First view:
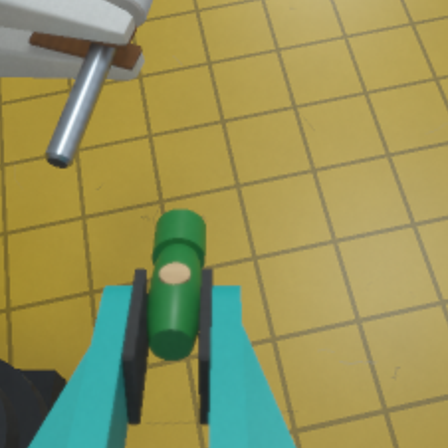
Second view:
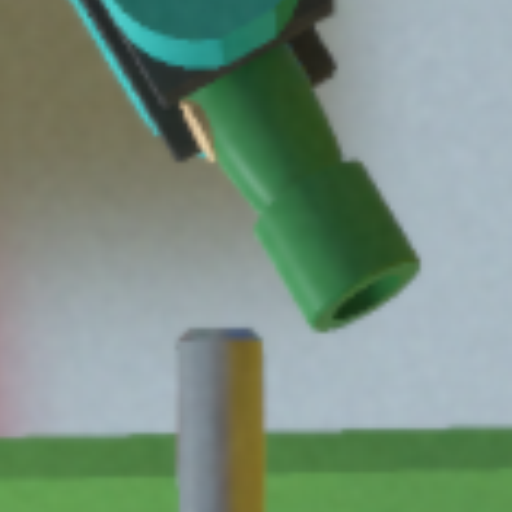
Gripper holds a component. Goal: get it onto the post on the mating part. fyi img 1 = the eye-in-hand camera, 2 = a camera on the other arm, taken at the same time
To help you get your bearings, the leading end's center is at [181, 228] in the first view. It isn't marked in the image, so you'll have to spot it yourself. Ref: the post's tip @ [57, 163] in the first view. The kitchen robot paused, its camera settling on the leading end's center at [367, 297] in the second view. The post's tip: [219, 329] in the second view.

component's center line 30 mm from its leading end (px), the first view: [172, 335]
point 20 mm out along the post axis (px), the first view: [20, 253]
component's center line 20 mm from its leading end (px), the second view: [249, 99]
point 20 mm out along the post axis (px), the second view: [216, 30]
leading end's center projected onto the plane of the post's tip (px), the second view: [367, 342]
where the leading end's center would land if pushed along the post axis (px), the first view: [185, 212]

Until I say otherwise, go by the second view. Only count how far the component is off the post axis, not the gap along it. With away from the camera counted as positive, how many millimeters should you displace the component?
-26.7 mm

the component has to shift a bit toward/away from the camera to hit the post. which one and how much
toward, 26.7 mm

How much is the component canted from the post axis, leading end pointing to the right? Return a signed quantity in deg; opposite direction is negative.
29

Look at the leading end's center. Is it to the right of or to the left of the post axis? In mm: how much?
right, 11.2 mm

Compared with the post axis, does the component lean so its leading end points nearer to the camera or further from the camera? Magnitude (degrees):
nearer, 14°

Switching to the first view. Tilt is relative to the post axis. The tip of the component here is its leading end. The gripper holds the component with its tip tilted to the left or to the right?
The tip is tilted to the left.
